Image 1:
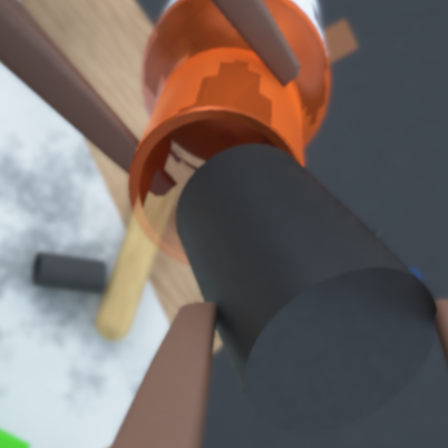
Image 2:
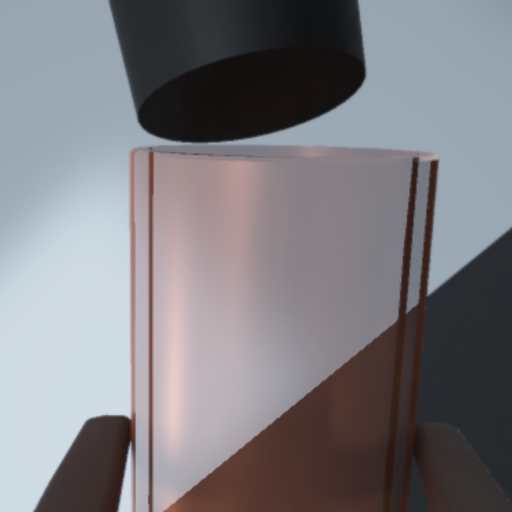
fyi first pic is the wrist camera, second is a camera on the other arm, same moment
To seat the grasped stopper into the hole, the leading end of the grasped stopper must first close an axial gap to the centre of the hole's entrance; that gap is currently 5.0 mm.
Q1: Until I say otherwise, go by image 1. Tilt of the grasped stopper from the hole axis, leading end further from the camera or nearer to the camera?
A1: Nearer
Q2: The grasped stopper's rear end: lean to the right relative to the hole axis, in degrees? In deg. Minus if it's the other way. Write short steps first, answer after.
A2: Leading end at (243, 208)
30 mm back along its center line: (312, 309)
If it were straight, that would be at (235, 296)
The difference has a component of 79.7 px to the right
At about 6.85 px/mm, that's 79.7 / 6.85 = 11.6 mm
Its rear end leans asin(11.6 / 30) = 23° that way, so its leading end points to the left
=> 23
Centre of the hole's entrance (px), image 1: (216, 194)
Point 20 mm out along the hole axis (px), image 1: (208, 245)
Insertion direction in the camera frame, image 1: [0.02, -0.52, 0.86]
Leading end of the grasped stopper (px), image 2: (251, 100)
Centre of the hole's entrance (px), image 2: (282, 150)
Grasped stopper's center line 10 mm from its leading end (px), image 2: (235, 11)
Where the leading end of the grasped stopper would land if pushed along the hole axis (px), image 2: (249, 148)
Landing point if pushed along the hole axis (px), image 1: (244, 197)
